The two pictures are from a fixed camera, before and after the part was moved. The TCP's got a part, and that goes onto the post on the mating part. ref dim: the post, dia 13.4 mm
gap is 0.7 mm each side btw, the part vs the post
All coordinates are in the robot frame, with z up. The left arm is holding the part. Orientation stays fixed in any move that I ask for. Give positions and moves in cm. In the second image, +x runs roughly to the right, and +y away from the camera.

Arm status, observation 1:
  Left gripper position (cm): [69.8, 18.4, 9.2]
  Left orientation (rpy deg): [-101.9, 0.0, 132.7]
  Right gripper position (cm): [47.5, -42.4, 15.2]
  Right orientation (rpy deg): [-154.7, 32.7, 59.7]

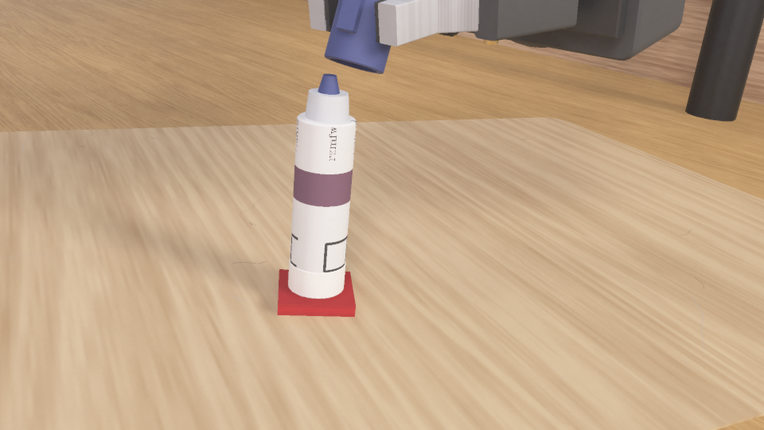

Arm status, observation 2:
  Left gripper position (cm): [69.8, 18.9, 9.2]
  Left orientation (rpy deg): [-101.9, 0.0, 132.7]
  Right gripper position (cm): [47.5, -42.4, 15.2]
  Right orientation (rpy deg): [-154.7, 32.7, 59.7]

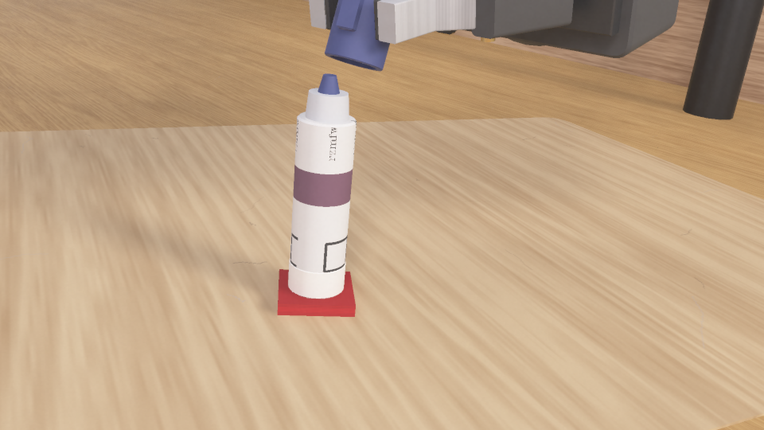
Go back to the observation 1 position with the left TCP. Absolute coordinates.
[69.8, 18.4, 9.2]
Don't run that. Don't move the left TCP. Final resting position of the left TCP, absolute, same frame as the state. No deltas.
[69.8, 18.9, 9.2]
